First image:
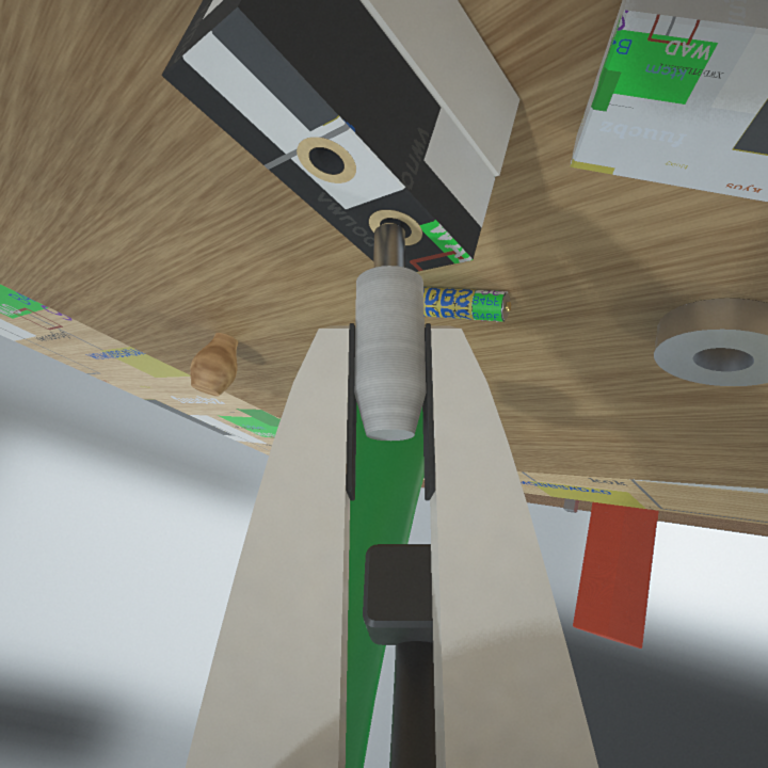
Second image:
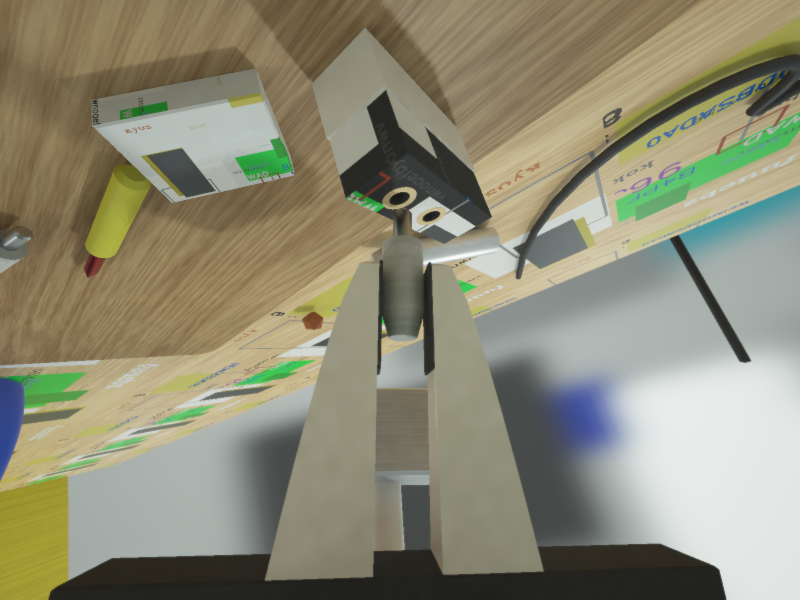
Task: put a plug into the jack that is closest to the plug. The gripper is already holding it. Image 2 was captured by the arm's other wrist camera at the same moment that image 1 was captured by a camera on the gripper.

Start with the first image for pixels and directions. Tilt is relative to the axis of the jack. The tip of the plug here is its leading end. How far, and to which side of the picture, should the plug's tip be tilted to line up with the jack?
16° to the right
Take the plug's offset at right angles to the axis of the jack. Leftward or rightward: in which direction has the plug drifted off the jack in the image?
Leftward
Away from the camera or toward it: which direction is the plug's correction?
Away from the camera.
